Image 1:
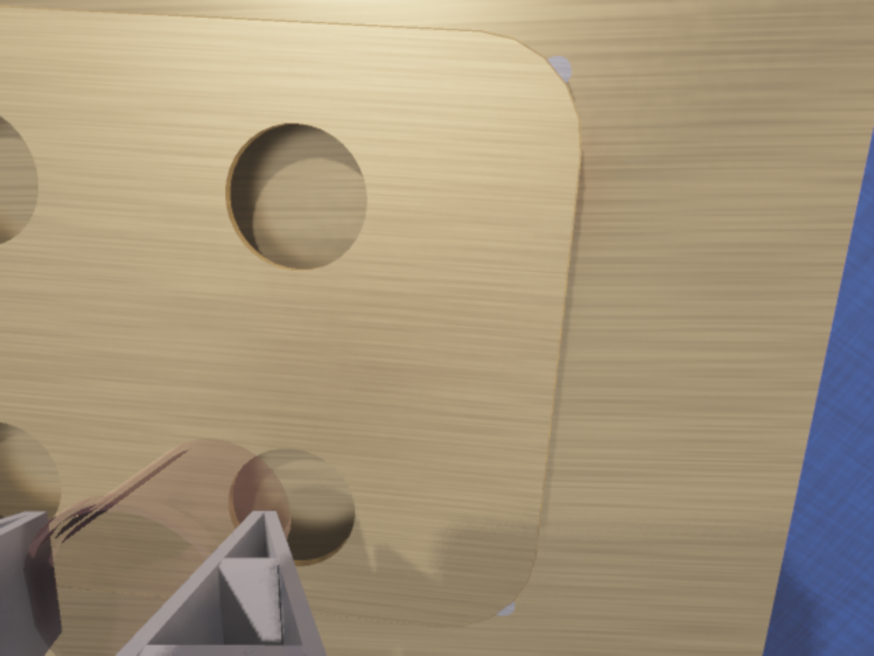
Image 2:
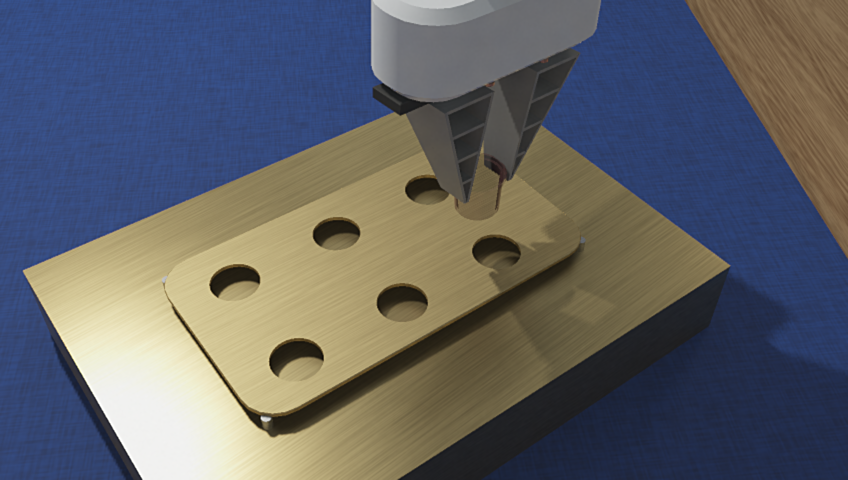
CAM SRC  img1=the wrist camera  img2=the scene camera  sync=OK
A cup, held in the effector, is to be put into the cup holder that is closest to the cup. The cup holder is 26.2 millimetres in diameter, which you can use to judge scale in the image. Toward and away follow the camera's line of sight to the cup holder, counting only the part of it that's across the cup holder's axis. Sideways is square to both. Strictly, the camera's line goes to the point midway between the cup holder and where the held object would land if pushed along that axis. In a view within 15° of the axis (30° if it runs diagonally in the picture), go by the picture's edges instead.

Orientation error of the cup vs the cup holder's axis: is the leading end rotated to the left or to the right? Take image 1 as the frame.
Right
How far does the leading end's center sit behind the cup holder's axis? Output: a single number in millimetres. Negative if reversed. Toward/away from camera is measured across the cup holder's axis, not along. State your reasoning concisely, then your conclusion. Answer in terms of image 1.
Image 1: leading end at [218, 508], cup holder at [291, 508]
Image 2: leading end at [476, 203], cup holder at [496, 251]
Let g be the gap along the axis, d the offset away from image 1's camera, and s the offset to the right in image 1
s ≈ -10.6 mm
In image 1 it looks 5.3 mm out along the axis: 0.55 g + 0.83 d + 0.06 s = 5.3
In image 2 it looks 23.7 mm out along the axis: 0.71 g - 0.69 d + 0.15 s = 23.7
Solving: g = 25.9 mm, d = -10.0 mm
=> -10.0
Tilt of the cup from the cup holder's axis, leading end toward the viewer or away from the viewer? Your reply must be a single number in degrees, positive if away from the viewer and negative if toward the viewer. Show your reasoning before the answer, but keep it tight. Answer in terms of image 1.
If it were straight, the cup would be seen about 36° from end-on
It's seen about 41° from end-on
Its tail end leans 41 - 36 = 5° away from the viewer, so its leading end points toward the viewer
=> -5
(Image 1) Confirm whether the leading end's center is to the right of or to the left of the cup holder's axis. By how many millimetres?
Left, 10.6 mm
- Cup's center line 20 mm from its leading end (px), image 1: [144, 591]
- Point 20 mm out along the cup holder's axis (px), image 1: [256, 567]
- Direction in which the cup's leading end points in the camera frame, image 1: [0.14, -0.26, 0.96]
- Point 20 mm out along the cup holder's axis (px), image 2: [498, 224]
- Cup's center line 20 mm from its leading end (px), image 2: [478, 176]
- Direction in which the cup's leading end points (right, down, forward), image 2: [0.01, 0.66, 0.75]
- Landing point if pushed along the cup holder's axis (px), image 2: [474, 239]
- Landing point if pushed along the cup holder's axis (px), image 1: [273, 442]
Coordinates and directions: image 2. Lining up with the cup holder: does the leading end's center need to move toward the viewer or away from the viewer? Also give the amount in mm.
Toward, 7.8 mm
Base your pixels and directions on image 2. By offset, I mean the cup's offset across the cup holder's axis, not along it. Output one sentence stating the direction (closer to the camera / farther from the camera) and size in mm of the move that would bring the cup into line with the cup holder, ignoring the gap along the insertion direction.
Move it 7.8 mm closer to the camera.
